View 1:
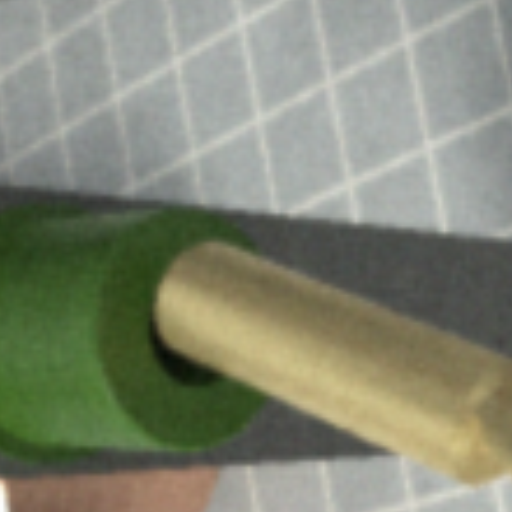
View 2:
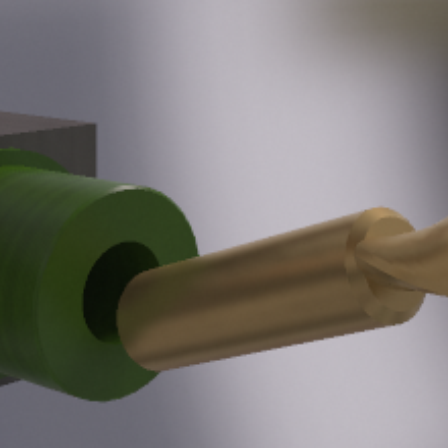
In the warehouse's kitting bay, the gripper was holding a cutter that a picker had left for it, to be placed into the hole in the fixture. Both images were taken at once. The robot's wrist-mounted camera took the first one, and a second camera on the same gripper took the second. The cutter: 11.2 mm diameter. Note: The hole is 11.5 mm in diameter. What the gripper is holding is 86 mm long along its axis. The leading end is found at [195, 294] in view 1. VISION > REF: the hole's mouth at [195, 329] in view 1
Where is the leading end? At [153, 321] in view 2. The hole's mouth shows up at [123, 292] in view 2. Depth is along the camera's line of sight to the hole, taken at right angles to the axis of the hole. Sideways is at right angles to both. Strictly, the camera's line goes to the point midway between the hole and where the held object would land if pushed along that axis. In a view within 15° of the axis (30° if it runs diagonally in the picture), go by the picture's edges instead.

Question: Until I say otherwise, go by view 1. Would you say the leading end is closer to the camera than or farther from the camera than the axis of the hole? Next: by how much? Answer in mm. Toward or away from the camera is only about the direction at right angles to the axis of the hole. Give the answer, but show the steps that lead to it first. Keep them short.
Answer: View 1: leading end at [195, 294], hole at [195, 329]
View 2: leading end at [153, 321], hole at [123, 292]
Let g be the gap along the axis, d the offset away from view 1's camera, and s the offset downward in view 1
s ≈ -3.4 mm
In view 1 it looks 0.1 mm out along the axis: 0.64 g + 0.77 d + 0.01 s = 0.1
In view 2 it looks 4.0 mm out along the axis: 0.66 g - 0.68 d - 0.31 s = 4.0
Solving: g = 2.5 mm, d = -1.9 mm
=> 1.9 mm closer
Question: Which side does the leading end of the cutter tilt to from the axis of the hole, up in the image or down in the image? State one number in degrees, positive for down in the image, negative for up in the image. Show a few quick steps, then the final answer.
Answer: Leading end at [195, 294]
30 mm back along its center line: [426, 394]
If it were straight, that would be at [428, 284]
The difference has a component of 111.2 px down in the image
At about 11.77 px/mm, that's 111.2 / 11.77 = 9.4 mm
Its back end leans asin(9.4 / 30) = 18° that way, so its leading end points up in the image
=> -18
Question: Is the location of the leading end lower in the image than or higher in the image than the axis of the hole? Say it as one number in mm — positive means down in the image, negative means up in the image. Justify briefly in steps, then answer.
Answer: Leading end at [195, 294], hole at [195, 329]
Gap along the axis ≈ 2.5 mm
Pushed straight in, it lands at [178, 295]
Its miss has a component of 34.4 px up in the image
Scale that way ≈ 10.25 px/mm
Offset = 34.4 / 10.25 = 3.4 mm
=> -3.4
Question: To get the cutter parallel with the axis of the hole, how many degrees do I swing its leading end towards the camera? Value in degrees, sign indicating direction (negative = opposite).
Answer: -2
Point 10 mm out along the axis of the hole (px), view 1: [265, 327]
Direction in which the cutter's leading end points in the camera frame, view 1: [-0.79, -0.31, 0.53]
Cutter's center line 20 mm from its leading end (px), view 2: [267, 293]
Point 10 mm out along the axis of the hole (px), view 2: [183, 307]
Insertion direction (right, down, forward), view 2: [-0.78, 0.00, 0.62]
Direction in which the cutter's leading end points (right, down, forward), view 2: [-0.71, 0.31, 0.63]
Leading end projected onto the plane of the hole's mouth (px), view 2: [138, 317]
